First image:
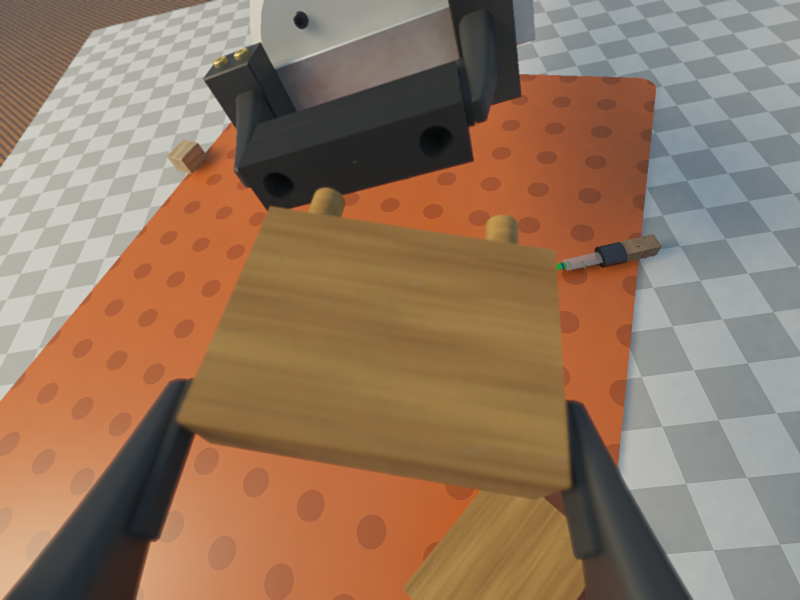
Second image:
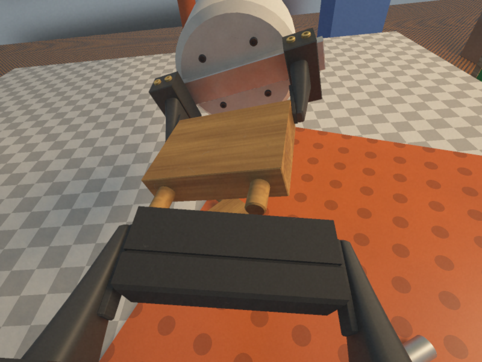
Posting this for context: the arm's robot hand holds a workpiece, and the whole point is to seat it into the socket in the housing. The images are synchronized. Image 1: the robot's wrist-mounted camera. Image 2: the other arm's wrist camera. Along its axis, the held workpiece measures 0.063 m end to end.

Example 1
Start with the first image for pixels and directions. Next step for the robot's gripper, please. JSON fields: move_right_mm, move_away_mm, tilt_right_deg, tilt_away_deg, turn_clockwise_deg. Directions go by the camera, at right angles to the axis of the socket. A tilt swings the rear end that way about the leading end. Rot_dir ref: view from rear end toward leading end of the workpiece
{"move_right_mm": -17.2, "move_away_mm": -4.6, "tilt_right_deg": 6, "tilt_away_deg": -7, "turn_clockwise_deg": -22}
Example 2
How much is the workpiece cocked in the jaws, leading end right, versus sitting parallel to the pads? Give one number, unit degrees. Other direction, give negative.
+7
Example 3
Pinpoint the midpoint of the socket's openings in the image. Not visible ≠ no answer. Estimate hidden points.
(353, 165)
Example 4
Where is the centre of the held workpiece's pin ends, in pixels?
(415, 211)
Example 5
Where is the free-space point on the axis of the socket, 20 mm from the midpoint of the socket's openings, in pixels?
(345, 214)
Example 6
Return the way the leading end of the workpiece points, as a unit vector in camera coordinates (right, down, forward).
[0.15, -0.84, 0.53]
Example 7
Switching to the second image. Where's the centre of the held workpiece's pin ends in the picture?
(201, 212)
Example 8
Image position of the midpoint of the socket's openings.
(235, 225)
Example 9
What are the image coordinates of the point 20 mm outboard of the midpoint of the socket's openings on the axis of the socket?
(238, 179)
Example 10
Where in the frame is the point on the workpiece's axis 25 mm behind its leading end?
(217, 168)
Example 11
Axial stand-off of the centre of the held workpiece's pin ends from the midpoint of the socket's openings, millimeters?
11 mm
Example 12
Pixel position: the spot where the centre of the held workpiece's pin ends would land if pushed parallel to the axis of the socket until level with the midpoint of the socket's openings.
(197, 236)
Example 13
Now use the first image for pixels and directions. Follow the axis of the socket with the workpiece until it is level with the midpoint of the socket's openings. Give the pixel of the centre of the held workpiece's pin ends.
(415, 186)
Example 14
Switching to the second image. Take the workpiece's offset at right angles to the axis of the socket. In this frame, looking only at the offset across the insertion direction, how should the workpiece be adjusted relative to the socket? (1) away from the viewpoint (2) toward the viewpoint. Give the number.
2
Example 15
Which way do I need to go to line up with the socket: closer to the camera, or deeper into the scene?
Closer to the camera.
